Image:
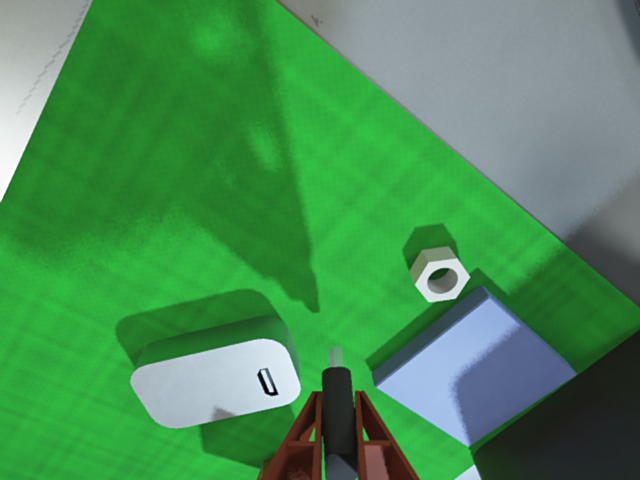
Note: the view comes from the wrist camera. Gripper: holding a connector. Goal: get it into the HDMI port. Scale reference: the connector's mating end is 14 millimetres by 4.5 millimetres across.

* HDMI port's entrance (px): [267, 383]
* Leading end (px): [335, 359]
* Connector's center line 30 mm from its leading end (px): [339, 446]
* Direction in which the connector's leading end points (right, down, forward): [-0.03, -0.60, 0.80]
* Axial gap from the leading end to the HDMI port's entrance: 3.5 mm
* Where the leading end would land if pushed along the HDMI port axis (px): [334, 352]
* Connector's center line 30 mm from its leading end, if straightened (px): [345, 437]
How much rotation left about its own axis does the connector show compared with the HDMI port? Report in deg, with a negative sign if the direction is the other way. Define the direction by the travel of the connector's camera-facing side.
-11
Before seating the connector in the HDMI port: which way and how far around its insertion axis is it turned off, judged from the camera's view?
clockwise 11°
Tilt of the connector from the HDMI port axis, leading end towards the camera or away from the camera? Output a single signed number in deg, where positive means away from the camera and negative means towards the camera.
-8
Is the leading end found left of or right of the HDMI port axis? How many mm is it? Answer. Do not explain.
Right, 23.8 mm
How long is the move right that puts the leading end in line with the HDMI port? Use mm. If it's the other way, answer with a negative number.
-23.8
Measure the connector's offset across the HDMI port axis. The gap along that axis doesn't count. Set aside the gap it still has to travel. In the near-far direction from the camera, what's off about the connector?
It's too near the camera.
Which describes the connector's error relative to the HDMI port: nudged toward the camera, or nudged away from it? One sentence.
It's nudged toward the camera.
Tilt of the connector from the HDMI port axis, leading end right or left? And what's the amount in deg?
Right, 2 deg
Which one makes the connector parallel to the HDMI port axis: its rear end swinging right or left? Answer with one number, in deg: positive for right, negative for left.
2
